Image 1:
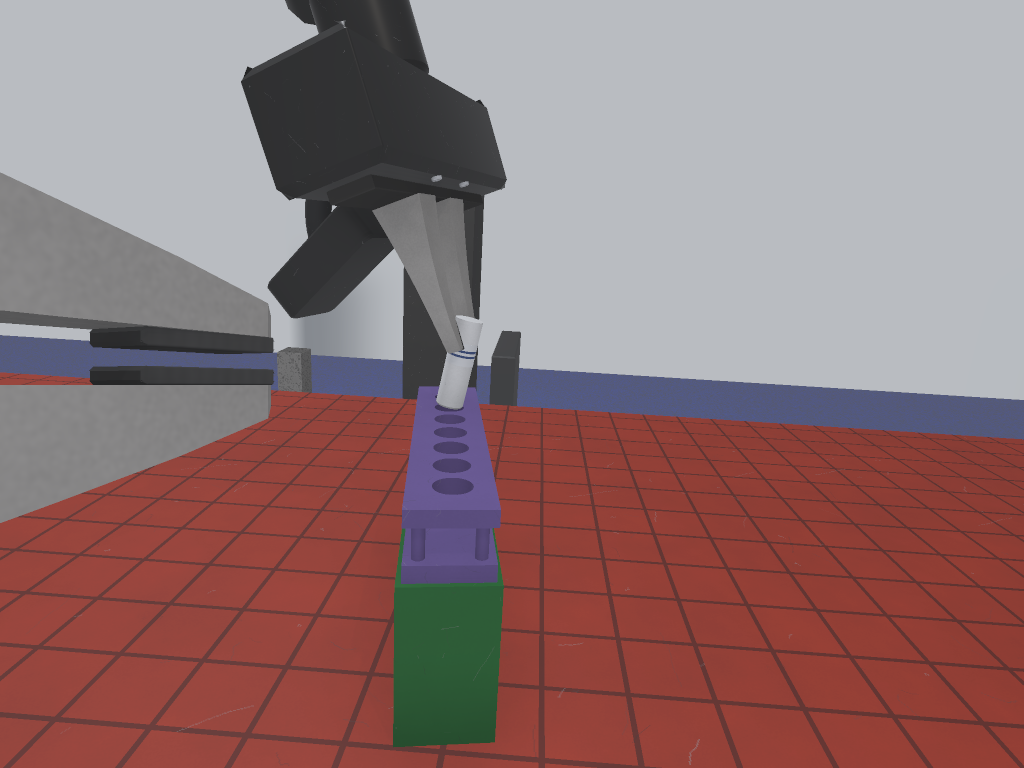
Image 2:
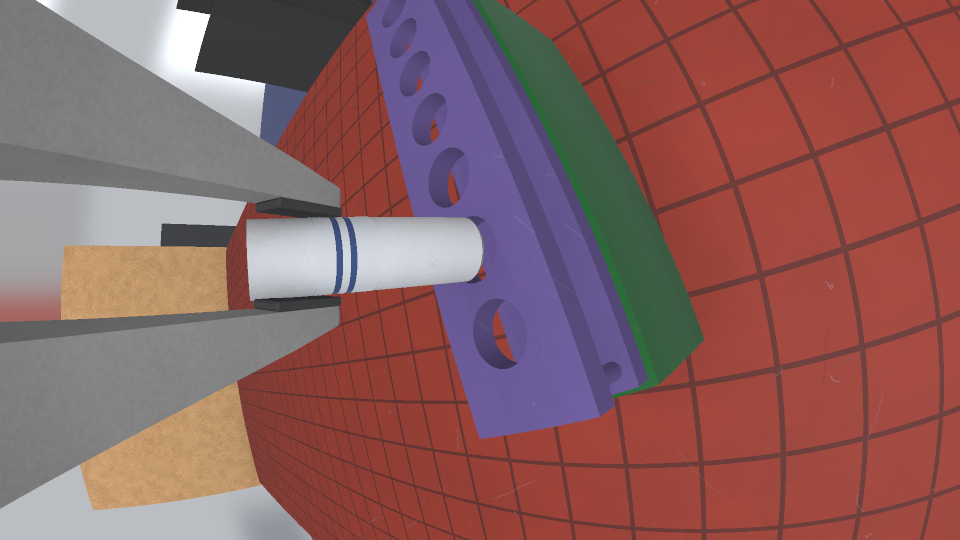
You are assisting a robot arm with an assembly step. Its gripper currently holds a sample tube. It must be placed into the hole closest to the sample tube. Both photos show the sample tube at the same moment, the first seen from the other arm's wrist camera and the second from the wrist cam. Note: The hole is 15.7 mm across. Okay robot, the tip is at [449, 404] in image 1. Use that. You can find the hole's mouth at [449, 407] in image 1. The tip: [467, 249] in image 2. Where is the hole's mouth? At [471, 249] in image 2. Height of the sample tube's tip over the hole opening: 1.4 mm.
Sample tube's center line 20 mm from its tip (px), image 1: [457, 369]
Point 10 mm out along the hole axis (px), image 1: [449, 389]
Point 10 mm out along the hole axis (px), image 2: [437, 248]
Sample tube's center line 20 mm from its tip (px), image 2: [385, 252]
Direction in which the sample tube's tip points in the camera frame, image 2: [0.81, -0.06, 0.58]
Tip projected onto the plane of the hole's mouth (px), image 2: [471, 249]
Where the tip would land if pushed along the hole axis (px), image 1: [449, 407]

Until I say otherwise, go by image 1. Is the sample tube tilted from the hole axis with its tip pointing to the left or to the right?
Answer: Left

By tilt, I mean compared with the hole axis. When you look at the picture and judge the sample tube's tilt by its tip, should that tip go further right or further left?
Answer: The tip should go further right.
